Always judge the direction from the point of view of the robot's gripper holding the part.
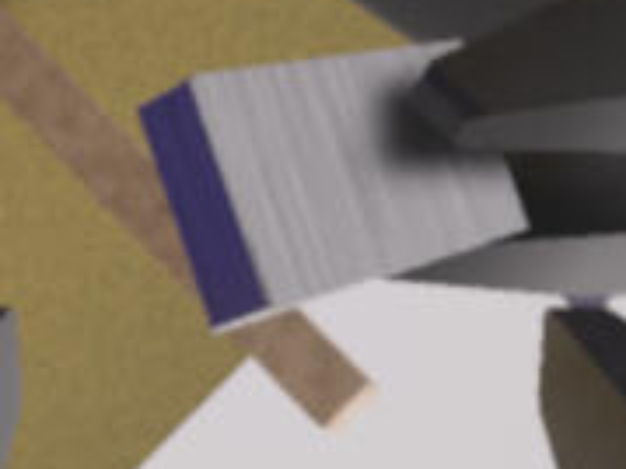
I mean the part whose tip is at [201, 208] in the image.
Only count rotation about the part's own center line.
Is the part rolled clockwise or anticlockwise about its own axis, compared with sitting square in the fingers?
Anticlockwise
